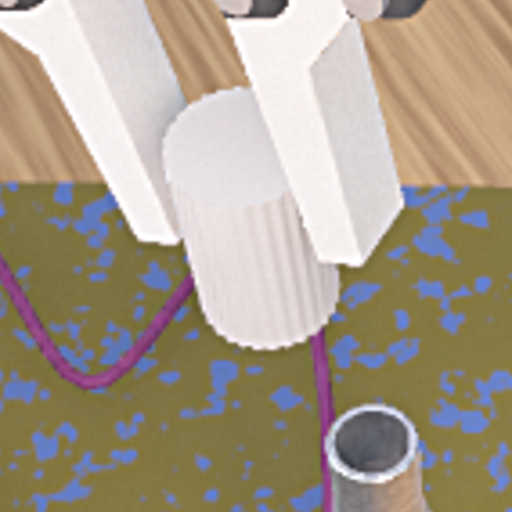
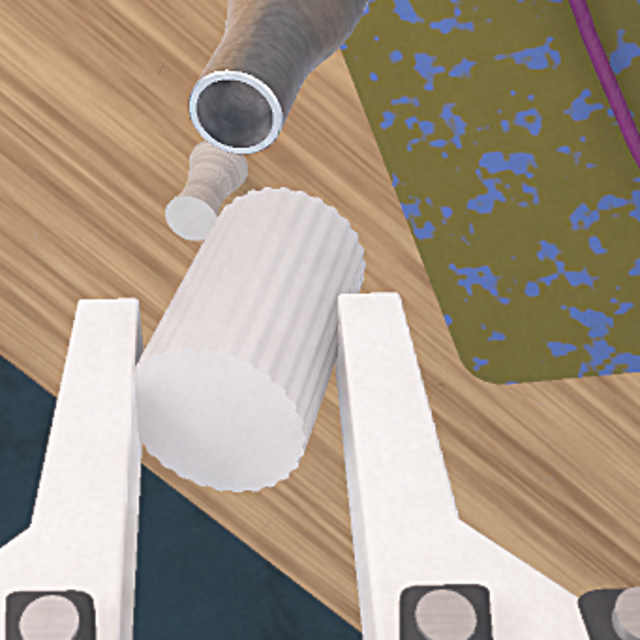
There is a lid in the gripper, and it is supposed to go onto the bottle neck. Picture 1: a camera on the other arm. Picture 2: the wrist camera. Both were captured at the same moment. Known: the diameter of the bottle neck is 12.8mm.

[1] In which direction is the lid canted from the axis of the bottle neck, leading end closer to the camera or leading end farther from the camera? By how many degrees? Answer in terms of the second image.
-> farther, 2 degrees
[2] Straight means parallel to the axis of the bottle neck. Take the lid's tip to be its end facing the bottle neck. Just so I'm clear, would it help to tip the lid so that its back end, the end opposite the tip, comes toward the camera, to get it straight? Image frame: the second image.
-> No
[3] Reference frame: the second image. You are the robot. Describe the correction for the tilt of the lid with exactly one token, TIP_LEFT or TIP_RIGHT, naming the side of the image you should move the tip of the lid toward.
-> TIP_LEFT
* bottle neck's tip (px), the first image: (372, 441)
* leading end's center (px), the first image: (270, 291)
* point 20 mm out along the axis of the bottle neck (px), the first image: (362, 355)
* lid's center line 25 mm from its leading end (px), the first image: (243, 163)
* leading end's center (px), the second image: (287, 254)
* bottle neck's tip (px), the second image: (234, 114)
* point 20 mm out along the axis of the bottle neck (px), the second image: (188, 201)
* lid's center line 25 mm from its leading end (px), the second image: (222, 400)
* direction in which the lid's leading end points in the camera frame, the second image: [0.31, -0.50, 0.81]
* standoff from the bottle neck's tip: 25 mm
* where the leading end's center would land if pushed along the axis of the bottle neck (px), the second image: (333, 136)
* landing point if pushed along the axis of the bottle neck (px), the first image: (290, 404)
